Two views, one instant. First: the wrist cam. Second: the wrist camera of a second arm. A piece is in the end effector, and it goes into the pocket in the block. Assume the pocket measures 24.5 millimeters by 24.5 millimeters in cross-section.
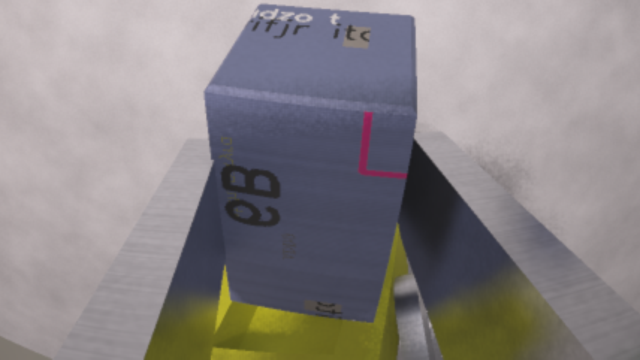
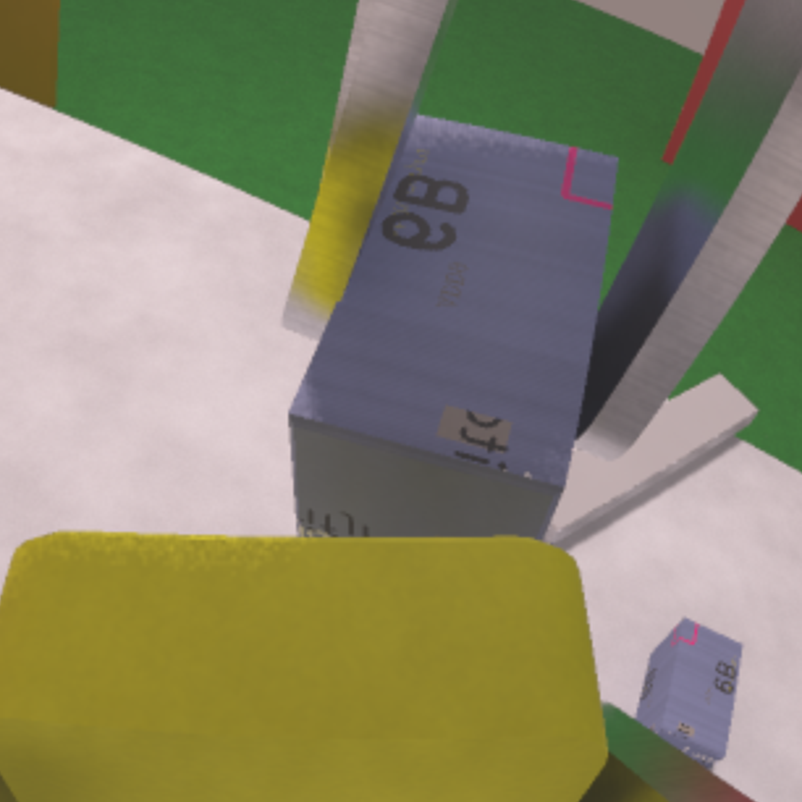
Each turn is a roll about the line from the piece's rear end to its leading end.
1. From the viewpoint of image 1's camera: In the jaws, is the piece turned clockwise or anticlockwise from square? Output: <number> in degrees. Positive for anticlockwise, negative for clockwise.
-13

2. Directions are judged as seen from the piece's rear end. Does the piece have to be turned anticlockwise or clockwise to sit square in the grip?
Anticlockwise

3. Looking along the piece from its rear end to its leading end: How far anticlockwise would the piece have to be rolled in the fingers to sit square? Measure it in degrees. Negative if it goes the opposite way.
13
